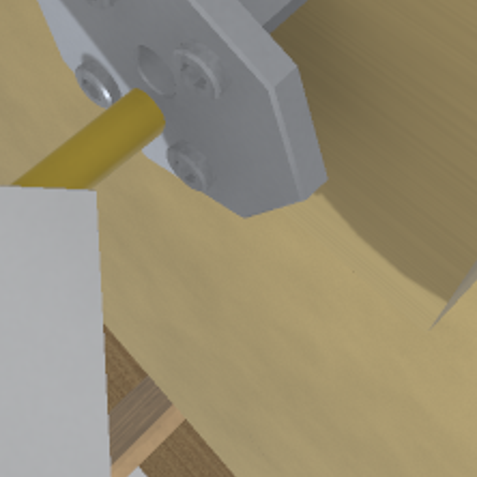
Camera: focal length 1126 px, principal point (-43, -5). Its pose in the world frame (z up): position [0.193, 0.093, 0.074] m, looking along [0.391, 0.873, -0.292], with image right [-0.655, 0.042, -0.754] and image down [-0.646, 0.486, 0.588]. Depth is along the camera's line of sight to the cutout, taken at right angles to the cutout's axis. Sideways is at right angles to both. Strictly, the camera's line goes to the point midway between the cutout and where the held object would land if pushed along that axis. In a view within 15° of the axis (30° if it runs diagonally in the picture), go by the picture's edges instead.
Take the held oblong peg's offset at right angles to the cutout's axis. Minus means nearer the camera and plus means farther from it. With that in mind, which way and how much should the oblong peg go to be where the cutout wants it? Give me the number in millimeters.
-2.7 mm
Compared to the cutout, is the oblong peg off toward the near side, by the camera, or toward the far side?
Toward the far side, 2.7 mm.
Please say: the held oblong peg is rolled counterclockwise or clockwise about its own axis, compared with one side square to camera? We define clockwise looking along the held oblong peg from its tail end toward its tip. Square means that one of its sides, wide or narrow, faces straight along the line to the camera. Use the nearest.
Counterclockwise
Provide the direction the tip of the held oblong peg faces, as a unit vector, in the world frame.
[-0.05, 0.01, -1.00]
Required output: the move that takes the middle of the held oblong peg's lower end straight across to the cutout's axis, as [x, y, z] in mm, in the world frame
[1.8, -3.2, 0.0]
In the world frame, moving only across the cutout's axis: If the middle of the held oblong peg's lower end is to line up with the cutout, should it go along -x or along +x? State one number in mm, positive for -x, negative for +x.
-1.8
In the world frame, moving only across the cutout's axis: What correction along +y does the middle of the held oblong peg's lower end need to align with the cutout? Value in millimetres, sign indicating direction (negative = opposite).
-3.2
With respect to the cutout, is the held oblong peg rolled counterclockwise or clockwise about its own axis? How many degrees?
8 degrees clockwise
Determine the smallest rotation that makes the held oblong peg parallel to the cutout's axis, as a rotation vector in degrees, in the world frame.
[-1, -3, 0]
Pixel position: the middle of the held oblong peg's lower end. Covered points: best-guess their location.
(147, 111)
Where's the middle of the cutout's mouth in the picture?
(154, 72)
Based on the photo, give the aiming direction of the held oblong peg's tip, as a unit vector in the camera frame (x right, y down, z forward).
[0.78, -0.55, 0.28]
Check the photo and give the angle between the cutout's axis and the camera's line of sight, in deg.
68
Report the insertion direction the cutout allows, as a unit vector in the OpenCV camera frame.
[0.75, -0.59, 0.29]
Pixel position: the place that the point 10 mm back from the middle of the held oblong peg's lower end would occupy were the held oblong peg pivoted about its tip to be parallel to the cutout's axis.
(78, 171)
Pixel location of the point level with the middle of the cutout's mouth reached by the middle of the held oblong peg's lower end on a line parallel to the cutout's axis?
(163, 96)
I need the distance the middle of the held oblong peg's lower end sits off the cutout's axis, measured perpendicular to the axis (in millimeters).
3.7
